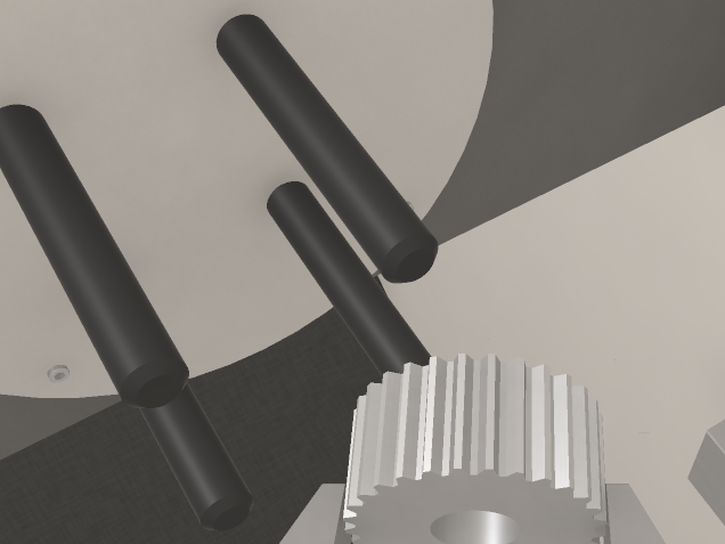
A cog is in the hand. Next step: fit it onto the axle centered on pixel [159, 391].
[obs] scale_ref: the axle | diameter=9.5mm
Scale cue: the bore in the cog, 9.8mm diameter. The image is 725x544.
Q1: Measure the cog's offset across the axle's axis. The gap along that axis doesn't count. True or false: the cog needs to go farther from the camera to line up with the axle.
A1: True
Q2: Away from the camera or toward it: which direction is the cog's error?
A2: Toward the camera.
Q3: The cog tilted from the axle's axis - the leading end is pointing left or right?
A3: right
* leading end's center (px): [478, 423]
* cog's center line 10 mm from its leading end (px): [476, 502]
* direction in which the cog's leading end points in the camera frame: [0.00, -0.85, 0.53]
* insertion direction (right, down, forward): [-0.55, -0.71, 0.44]
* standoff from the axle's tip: 35.7 mm
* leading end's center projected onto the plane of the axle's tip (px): [333, 223]
